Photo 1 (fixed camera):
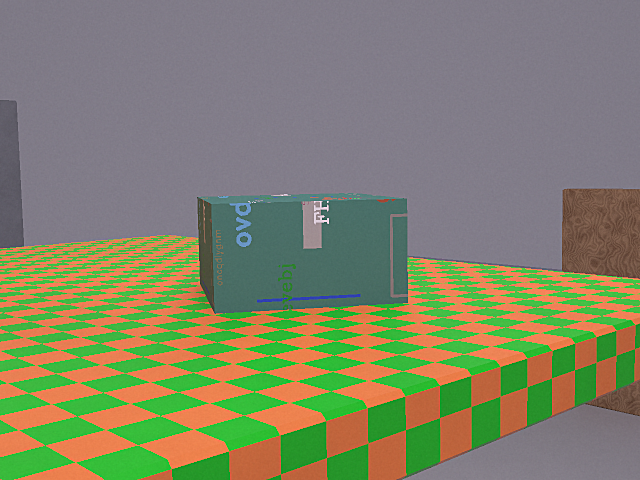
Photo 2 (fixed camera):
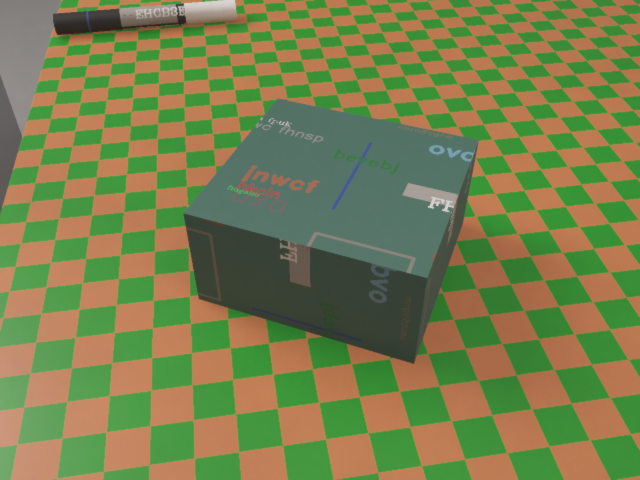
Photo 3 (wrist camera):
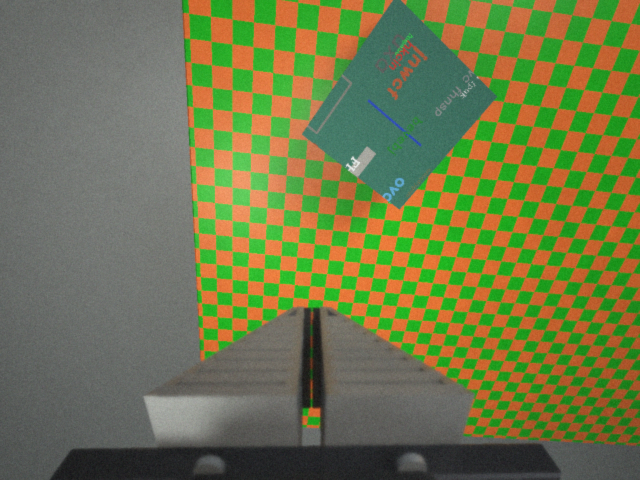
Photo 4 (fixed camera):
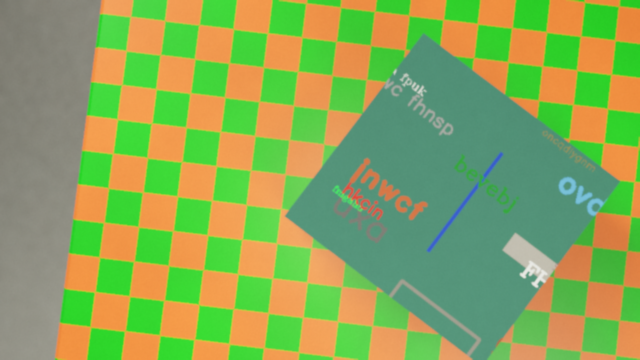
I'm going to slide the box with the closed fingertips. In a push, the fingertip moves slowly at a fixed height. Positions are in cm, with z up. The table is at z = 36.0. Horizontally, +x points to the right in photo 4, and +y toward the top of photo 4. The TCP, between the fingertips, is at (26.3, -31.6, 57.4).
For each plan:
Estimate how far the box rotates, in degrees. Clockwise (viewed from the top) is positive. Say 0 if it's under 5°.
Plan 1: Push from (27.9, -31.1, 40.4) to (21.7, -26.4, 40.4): 0
